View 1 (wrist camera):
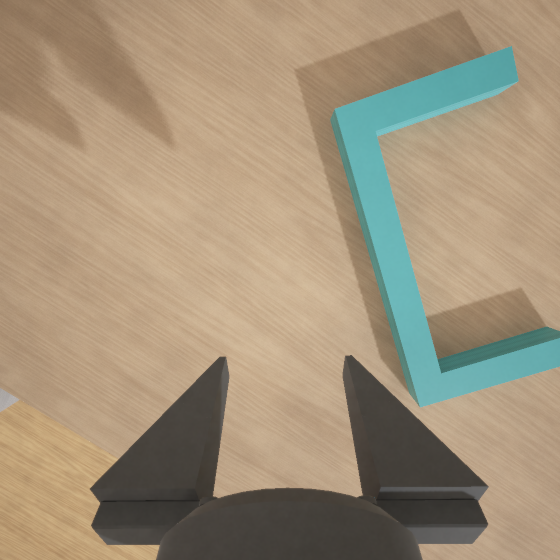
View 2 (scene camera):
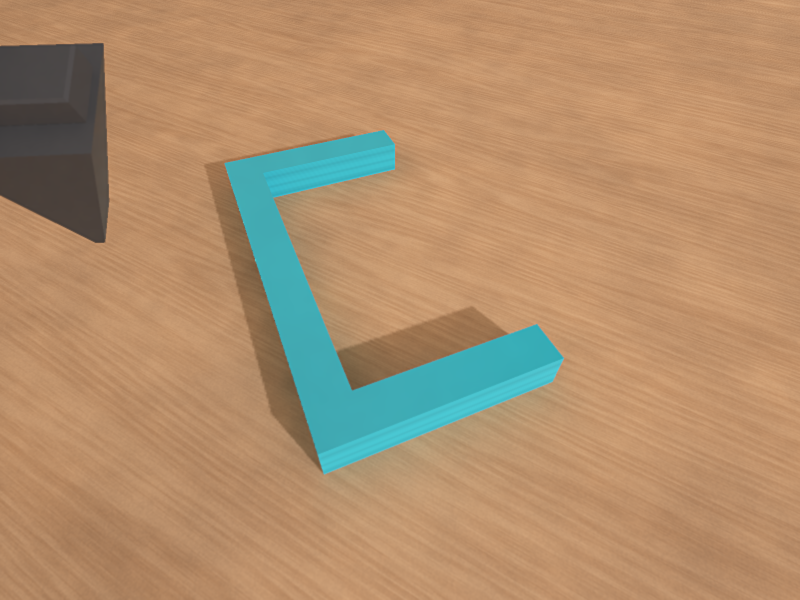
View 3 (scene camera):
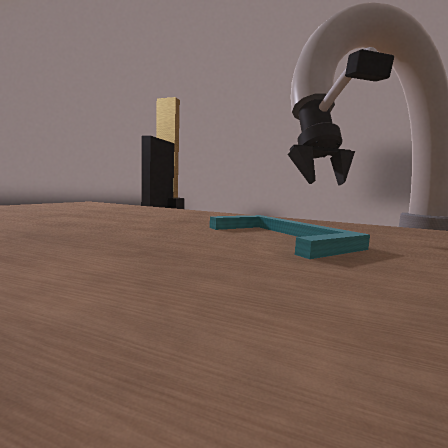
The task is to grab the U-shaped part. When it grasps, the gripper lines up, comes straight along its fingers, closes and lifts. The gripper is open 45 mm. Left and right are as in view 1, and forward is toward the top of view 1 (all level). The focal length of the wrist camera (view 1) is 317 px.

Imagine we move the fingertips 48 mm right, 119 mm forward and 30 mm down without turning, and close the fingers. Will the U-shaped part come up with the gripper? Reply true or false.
false

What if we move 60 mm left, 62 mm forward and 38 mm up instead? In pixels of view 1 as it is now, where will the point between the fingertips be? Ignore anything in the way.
[38, 188]

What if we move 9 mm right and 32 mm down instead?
[304, 338]

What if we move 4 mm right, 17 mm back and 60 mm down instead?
[291, 349]

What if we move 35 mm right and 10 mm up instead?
[383, 378]

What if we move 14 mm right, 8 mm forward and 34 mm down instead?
[314, 321]

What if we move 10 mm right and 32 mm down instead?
[305, 338]

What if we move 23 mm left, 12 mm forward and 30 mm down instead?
[236, 315]
